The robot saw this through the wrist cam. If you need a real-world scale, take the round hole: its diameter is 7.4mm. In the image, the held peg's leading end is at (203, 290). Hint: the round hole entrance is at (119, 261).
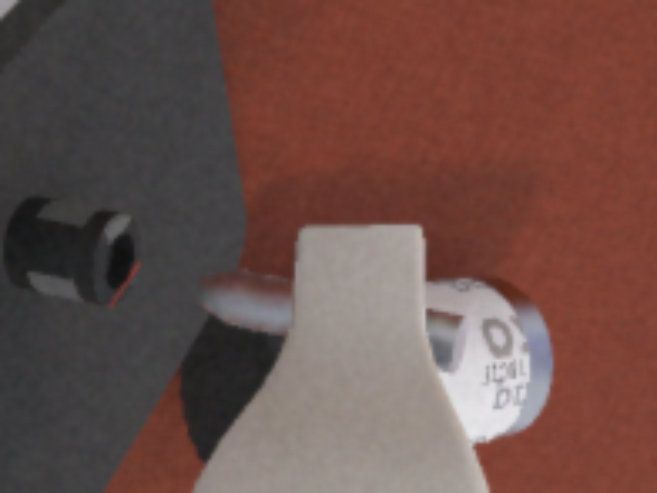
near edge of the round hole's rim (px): (106, 258)
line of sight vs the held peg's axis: 67 degrees
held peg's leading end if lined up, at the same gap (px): (201, 278)
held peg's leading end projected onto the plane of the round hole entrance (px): (122, 272)

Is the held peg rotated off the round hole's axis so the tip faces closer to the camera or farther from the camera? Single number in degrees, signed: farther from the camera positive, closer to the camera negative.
0
